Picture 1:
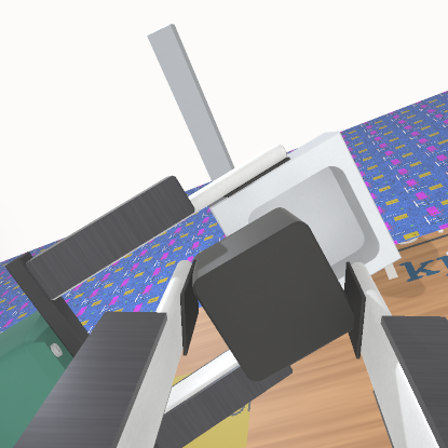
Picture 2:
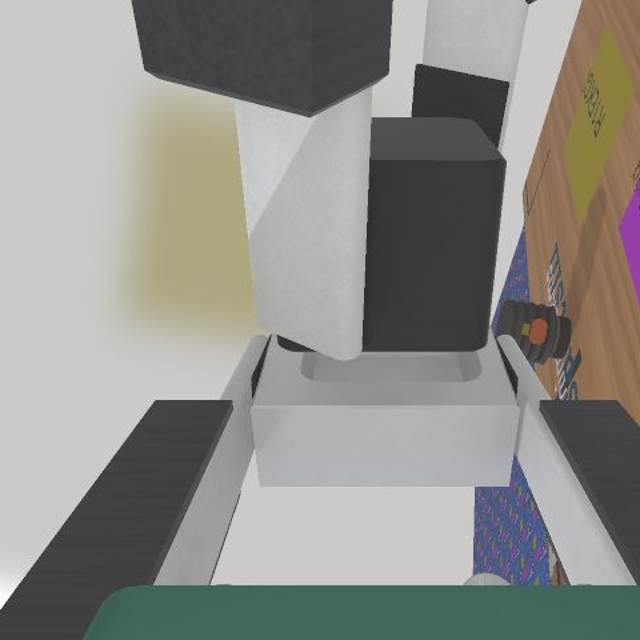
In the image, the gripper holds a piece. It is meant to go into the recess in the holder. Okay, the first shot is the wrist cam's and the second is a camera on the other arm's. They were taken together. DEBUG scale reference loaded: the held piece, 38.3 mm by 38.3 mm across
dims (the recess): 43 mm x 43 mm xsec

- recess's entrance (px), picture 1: x=315, y=235
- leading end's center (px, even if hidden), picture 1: x=262, y=276
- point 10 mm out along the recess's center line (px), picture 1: x=321, y=239
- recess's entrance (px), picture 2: x=389, y=336
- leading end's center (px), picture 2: x=381, y=306
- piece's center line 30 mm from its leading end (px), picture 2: x=382, y=157
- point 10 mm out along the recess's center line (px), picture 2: x=390, y=301
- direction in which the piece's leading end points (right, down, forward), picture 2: [0.00, 0.87, 0.49]
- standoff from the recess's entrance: 21.8 mm
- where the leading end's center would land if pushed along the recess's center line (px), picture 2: x=380, y=394
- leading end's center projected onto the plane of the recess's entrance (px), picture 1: x=255, y=262

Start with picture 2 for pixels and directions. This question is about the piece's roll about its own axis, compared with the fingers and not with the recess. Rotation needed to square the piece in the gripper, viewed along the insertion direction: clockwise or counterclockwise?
Clockwise

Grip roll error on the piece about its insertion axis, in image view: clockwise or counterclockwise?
counterclockwise

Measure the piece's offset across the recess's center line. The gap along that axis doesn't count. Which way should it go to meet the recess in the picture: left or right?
Right

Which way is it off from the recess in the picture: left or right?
Left

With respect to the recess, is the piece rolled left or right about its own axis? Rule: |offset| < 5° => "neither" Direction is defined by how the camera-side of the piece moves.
neither

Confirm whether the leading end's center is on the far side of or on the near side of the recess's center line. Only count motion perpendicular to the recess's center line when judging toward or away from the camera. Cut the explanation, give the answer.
near side

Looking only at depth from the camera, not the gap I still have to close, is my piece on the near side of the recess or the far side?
It's on the near side.
